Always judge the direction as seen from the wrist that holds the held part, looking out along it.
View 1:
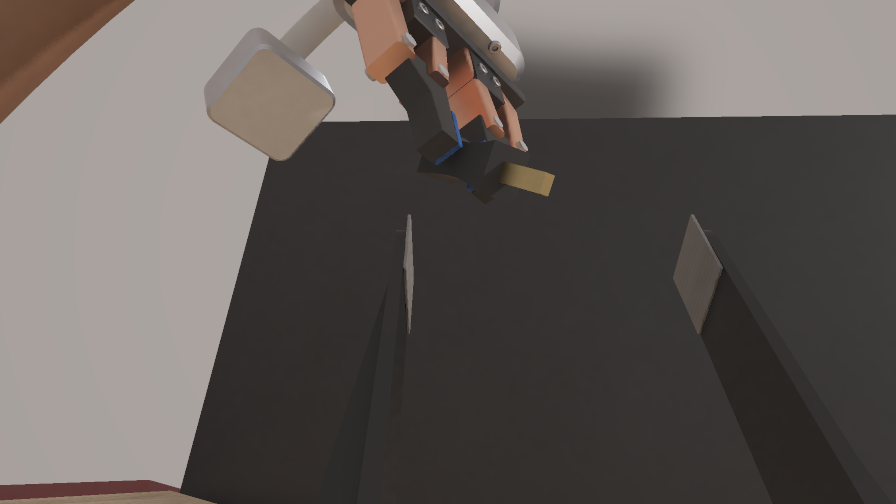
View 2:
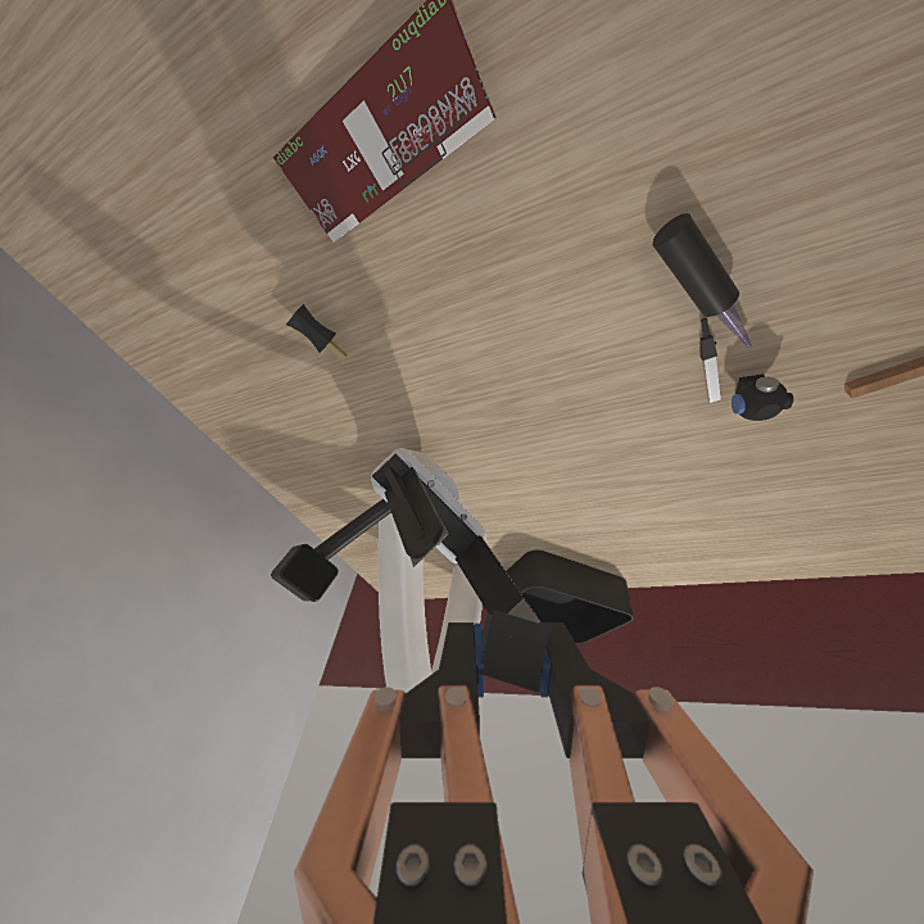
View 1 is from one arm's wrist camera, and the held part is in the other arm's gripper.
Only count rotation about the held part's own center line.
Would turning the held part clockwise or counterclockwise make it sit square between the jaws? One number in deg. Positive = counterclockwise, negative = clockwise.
15.9
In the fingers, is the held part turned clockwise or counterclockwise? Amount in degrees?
clockwise, 15.9°
